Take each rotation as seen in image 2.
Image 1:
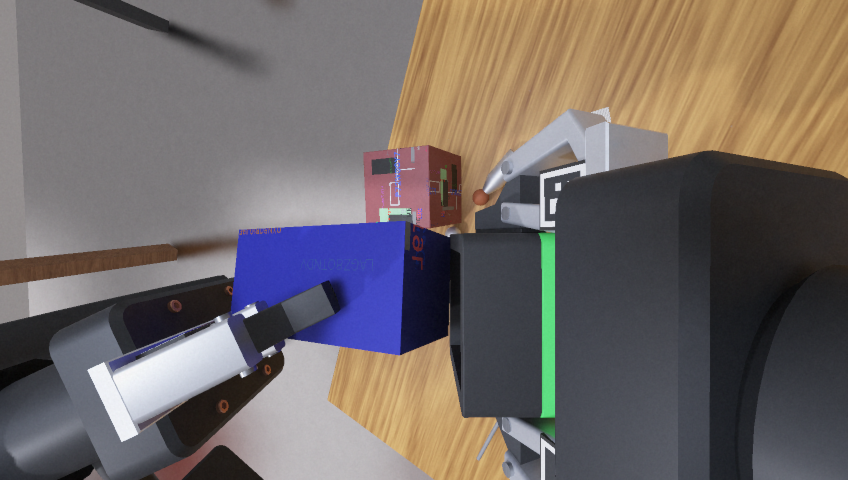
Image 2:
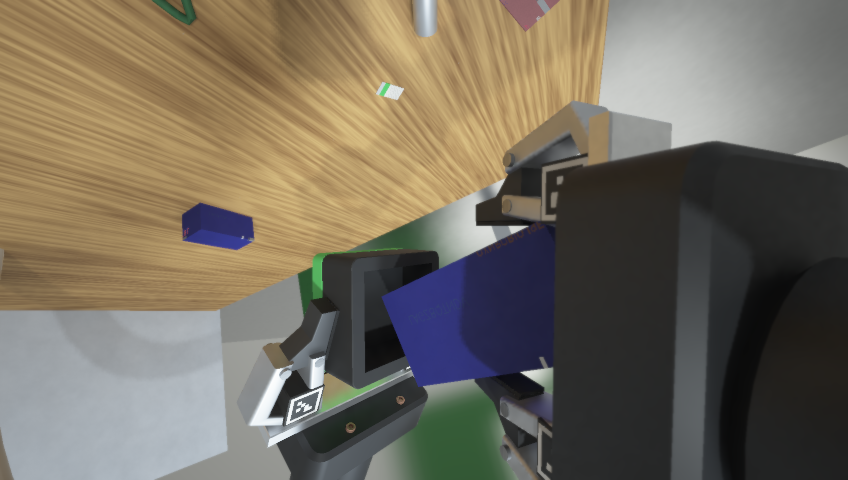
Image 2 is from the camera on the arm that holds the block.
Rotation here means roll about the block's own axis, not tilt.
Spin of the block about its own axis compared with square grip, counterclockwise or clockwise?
counterclockwise

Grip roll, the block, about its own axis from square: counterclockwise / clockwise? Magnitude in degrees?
8 deg counterclockwise
